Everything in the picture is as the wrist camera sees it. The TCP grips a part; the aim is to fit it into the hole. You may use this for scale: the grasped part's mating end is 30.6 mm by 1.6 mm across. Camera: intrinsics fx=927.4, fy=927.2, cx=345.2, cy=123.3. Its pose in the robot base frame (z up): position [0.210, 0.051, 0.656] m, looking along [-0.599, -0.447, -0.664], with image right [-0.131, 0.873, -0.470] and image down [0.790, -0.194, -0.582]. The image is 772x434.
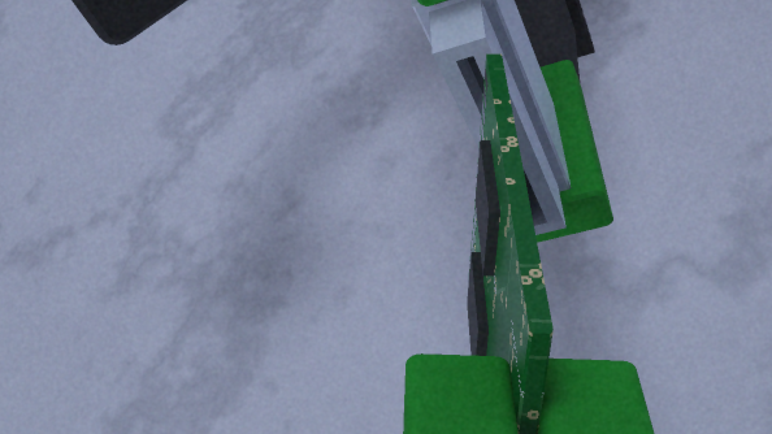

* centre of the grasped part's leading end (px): (483, 173)
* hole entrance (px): (505, 149)
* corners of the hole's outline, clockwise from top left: (455, 61), (473, 55), (547, 222), (532, 226)
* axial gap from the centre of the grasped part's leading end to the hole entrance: 5.0 mm
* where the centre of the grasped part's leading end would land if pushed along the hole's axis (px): (479, 141)
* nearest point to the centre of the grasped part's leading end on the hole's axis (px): (510, 181)

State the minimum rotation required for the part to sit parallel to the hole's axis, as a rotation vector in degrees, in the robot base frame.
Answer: [-2, 13, -4]

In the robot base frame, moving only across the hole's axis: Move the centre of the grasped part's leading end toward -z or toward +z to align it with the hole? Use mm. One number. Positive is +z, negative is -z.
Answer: -2.7

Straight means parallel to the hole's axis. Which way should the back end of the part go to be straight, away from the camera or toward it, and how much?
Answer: Away from the camera, 14 degrees.

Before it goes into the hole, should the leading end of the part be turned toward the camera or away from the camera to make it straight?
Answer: toward

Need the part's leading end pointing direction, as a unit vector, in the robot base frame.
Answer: [-0.93, -0.23, -0.28]

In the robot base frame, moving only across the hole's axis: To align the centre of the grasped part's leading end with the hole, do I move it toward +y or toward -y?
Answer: +y

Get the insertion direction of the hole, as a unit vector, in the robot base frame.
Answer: [-0.98, -0.17, -0.05]

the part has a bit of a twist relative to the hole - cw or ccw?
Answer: cw

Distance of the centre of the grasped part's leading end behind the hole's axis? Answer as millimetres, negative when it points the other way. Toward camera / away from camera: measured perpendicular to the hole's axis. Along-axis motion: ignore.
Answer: -1.9

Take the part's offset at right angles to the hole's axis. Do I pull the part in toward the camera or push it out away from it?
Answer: Push it out away from the camera, 1.9 mm.
